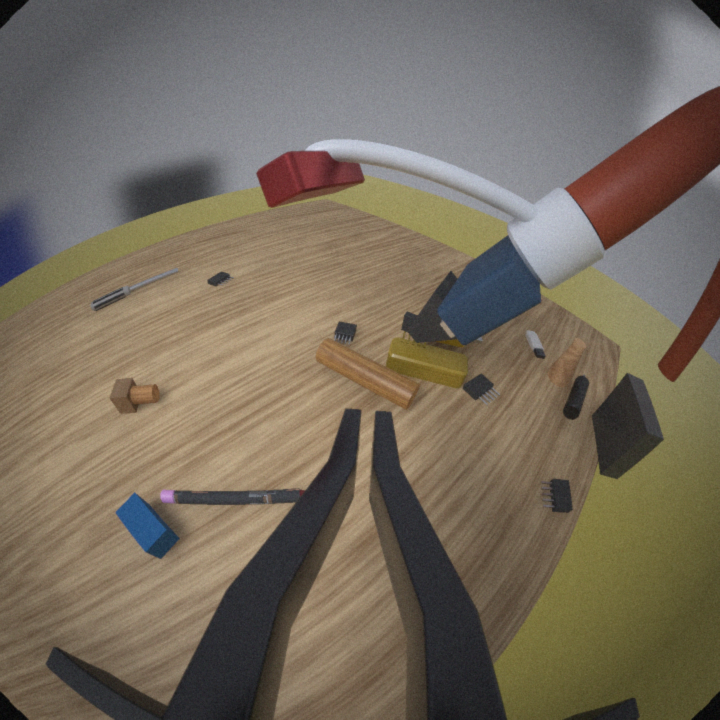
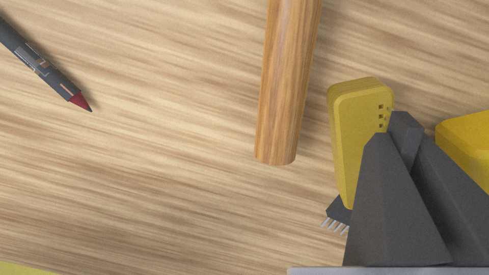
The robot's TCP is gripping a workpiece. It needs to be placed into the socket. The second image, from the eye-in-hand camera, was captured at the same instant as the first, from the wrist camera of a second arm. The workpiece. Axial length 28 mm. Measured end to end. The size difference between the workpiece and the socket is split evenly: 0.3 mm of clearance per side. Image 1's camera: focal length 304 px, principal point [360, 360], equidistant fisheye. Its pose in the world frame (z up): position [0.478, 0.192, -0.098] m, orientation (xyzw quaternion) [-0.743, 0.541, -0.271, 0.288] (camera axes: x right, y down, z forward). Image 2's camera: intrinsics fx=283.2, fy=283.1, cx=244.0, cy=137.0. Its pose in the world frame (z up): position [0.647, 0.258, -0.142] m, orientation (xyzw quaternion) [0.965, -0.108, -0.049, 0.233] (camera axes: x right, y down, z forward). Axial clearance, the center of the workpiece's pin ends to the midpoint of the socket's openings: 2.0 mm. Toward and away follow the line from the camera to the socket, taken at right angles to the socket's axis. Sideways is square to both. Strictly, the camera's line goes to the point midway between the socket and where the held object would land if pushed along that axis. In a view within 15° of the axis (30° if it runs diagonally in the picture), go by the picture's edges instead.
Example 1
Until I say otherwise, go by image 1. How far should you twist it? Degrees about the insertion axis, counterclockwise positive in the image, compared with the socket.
+14

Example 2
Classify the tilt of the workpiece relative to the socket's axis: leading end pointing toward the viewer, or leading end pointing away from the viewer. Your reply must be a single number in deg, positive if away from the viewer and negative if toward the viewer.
3

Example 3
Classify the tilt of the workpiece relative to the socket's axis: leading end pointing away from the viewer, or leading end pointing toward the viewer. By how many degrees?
Away, 3 degrees

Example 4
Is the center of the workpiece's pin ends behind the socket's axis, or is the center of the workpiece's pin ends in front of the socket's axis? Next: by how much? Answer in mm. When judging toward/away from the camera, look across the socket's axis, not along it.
0.0 mm
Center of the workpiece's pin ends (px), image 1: [413, 342]
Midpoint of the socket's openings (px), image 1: [413, 344]
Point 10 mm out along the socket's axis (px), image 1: [415, 335]
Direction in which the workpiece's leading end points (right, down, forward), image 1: [-0.08, 0.69, 0.72]
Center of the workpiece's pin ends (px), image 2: [383, 127]
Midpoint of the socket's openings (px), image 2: [381, 126]
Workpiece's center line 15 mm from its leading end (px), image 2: [395, 142]
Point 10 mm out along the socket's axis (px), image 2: [390, 135]
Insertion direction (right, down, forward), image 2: [0.04, -0.46, 0.89]
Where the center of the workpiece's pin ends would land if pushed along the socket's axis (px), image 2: [381, 125]
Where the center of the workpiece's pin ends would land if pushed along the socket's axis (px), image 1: [413, 344]
